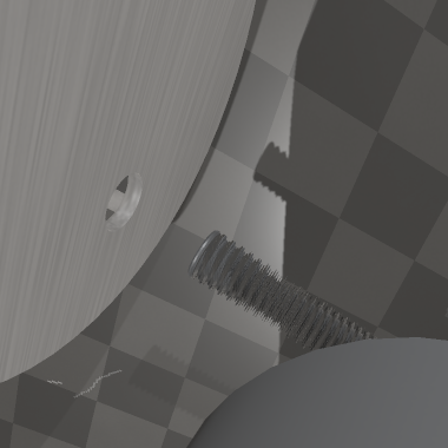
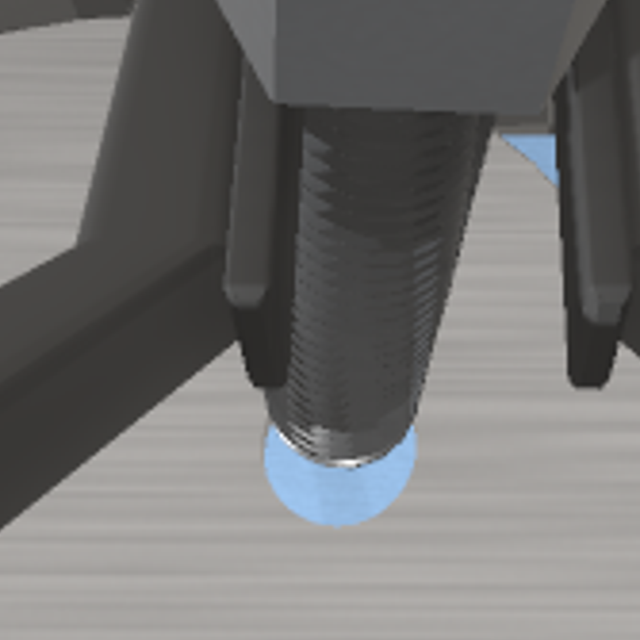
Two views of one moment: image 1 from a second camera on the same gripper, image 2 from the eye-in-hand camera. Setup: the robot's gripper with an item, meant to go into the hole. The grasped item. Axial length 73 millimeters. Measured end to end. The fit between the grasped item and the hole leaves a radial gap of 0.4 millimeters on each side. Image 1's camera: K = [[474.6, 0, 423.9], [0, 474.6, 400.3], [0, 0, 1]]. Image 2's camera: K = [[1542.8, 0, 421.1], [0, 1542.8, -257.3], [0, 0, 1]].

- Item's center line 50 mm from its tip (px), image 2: (389, 51)
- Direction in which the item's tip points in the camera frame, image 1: [-0.79, -0.51, -0.34]
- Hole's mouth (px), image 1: (124, 202)
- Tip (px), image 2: (341, 387)
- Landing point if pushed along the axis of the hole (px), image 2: (350, 453)
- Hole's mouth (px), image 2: (339, 441)

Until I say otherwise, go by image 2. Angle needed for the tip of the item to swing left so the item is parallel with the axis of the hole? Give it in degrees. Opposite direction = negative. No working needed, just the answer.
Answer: -5

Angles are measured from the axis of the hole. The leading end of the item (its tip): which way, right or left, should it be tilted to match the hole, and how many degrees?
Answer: Right, 5°
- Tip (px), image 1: (202, 252)
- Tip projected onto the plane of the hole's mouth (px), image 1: (121, 207)
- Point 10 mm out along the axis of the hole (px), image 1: (174, 230)
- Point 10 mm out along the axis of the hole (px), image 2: (333, 403)

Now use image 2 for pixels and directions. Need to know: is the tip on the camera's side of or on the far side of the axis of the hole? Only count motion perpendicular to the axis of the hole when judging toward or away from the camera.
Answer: Camera's side

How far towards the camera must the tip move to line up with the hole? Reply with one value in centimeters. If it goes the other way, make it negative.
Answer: -0.10
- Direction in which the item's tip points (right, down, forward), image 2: [-0.09, 0.65, 0.75]

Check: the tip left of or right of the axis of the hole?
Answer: Right
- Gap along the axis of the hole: 1.65 cm
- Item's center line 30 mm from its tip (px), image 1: (325, 331)

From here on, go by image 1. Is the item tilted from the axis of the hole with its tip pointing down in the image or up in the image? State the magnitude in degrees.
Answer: Up, 5°
